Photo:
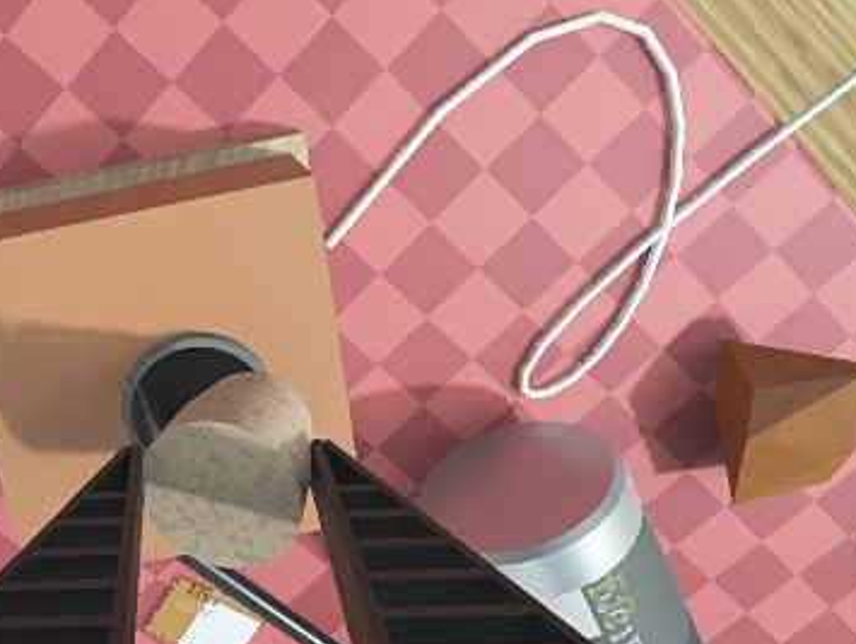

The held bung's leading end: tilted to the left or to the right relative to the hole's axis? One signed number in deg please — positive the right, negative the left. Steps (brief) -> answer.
Leading end at (256, 422)
30 mm back along its center line: (218, 496)
If it were straight, that would be at (273, 494)
The difference has a component of 55.0 px to the left
At about 5.25 px/mm, that's 55.0 / 5.25 = 10.5 mm
Its back end leans asin(10.5 / 30) = 20° that way, so its leading end points to the right
Final answer: 20
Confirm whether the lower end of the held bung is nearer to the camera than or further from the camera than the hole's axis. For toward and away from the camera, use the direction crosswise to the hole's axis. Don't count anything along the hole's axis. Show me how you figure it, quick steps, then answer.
Leading end at (256, 422), hole at (199, 410)
Gap along the axis ≈ 6.2 mm
Pushed straight in, it lands at (253, 410)
Its miss has a component of 8.7 px further from the camera
Scale that way ≈ 3.91 px/mm
Offset = 8.7 / 3.91 = 2.2 mm
Final answer: Further
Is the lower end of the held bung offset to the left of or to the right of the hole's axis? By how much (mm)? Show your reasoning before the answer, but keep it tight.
Leading end at (256, 422), hole at (199, 410)
Gap along the axis ≈ 6.2 mm
Pushed straight in, it lands at (253, 410)
Its miss has a component of 53.1 px to the right
Scale that way ≈ 4.33 px/mm
Offset = 53.1 / 4.33 = 12.3 mm
Final answer: Right, 12.3 mm
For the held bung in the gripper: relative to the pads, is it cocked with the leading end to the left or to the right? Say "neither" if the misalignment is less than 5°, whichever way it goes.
Right
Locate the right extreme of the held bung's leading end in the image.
(311, 422)
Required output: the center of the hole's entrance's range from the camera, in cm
19.0 cm
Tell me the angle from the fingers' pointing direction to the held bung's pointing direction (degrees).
19°
